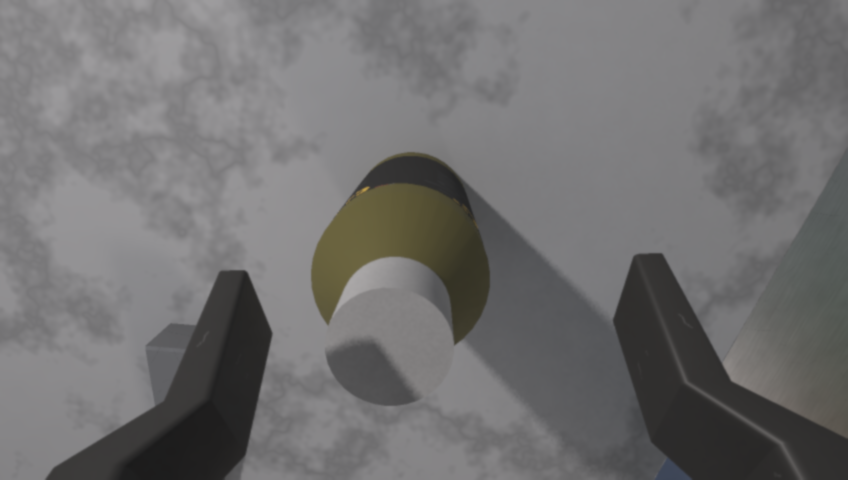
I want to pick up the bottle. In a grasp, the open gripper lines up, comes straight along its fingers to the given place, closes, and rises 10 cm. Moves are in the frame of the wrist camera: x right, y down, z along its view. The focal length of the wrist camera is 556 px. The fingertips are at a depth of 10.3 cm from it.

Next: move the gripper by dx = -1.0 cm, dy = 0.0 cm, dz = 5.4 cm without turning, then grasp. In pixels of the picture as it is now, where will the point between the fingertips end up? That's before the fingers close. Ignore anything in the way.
(398, 278)

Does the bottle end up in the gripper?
Yes
